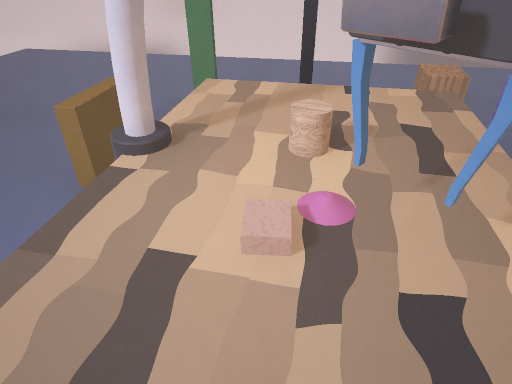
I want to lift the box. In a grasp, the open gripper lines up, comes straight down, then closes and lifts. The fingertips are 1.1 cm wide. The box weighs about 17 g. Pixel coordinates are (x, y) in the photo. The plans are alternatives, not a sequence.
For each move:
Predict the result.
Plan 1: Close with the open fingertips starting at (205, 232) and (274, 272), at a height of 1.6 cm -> The fingers miss it, and close on air.
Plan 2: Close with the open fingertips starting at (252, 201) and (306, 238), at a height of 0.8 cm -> It slips out as the fingers close.
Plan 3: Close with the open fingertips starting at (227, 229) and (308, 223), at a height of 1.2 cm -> It's held firmly, and lifts cleanly.
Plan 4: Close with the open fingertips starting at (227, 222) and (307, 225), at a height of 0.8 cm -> It's held firmly, and lifts cleanly.
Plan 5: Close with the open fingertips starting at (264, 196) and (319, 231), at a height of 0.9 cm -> It slips out as the fingers close.
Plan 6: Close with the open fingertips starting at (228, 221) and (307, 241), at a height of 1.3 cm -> It's held firmly, and lifts cleanly.
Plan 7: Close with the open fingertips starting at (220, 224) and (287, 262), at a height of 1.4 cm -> It slips out as the fingers close.
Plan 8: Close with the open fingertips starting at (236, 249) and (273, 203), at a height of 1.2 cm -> It's held firmly, and lifts cleanly.
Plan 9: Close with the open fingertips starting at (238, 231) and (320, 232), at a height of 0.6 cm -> It's held firmly, and lifts cleanly.
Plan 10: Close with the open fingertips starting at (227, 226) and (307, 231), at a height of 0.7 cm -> It's held firmly, and lifts cleanly.
